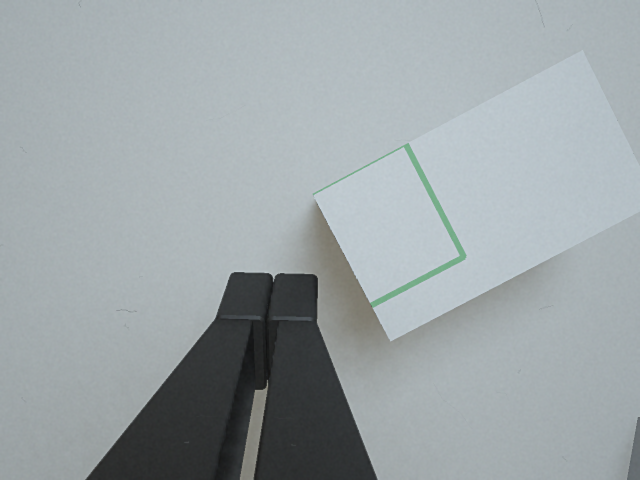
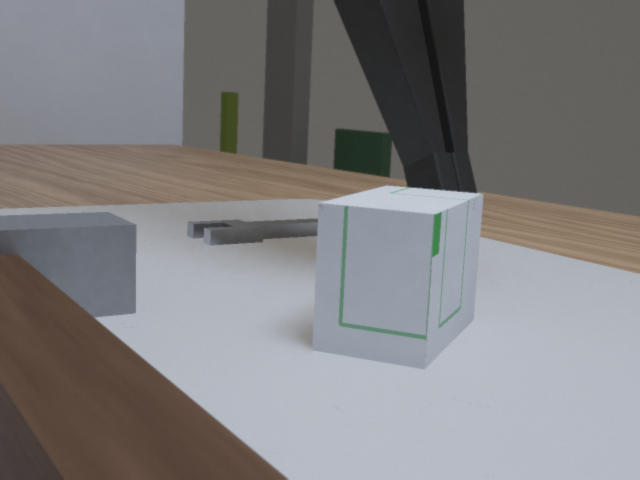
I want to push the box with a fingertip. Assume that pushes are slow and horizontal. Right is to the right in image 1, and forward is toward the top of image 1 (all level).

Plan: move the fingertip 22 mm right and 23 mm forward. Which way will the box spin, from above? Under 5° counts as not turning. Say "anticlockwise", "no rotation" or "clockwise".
clockwise

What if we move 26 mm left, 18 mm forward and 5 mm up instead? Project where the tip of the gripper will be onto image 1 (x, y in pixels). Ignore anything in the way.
[154, 227]

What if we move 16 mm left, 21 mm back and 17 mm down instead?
[221, 375]

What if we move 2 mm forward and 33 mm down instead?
[284, 279]
